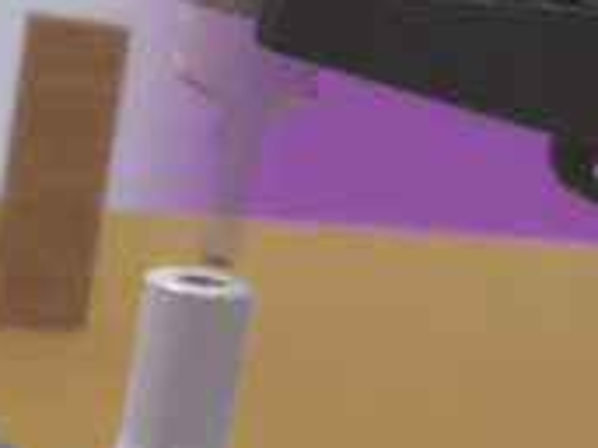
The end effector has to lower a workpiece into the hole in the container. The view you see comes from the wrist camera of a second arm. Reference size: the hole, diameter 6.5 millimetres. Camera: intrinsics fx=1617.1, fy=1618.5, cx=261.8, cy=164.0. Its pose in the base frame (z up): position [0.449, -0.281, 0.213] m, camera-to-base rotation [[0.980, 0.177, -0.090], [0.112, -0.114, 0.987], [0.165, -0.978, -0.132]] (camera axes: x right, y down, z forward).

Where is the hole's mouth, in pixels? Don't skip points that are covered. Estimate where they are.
[200, 280]
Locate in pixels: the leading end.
[216, 261]
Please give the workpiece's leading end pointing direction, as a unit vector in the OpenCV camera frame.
[-0.17, 0.98, 0.14]
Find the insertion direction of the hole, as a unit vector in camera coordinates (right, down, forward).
[-0.16, 0.98, 0.13]
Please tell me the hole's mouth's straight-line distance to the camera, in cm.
19.6 cm
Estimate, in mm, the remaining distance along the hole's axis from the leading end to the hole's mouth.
2.5 mm
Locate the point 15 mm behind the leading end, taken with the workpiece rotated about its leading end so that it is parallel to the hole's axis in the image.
[236, 140]
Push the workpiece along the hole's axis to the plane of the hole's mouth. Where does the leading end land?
[213, 281]
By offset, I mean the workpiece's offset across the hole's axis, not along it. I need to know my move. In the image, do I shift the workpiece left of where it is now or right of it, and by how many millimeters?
Left of it, 1.5 mm
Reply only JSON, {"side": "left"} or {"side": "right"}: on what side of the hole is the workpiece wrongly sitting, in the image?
{"side": "right"}
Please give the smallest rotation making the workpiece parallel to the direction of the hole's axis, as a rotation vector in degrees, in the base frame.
[0, 0, 0]
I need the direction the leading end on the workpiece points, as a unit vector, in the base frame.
[0.00, 0.01, -1.00]
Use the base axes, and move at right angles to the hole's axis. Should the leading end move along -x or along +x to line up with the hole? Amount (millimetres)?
-x, 1.4 mm
